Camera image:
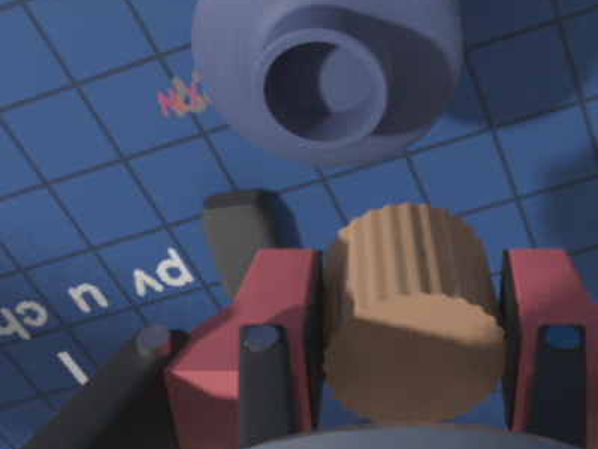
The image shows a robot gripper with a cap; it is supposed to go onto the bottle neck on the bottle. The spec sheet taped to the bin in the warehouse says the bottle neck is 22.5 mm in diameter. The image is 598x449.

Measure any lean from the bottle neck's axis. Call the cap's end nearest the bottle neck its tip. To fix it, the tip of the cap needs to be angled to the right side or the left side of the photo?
It needs to be angled to the right side.

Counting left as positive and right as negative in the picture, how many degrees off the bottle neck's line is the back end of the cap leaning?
-5.0°

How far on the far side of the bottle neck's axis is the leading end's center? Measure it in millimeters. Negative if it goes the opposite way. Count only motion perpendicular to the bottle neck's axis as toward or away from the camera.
33.1

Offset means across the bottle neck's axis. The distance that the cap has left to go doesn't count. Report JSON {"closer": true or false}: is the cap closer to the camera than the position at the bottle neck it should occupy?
{"closer": false}
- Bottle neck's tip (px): [320, 93]
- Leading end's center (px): [404, 269]
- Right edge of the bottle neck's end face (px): [386, 99]
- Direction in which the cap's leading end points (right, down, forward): [-0.09, -0.53, 0.84]
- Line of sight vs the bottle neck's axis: 29.1°
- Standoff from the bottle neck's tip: 2.8 mm
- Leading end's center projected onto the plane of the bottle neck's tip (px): [405, 259]
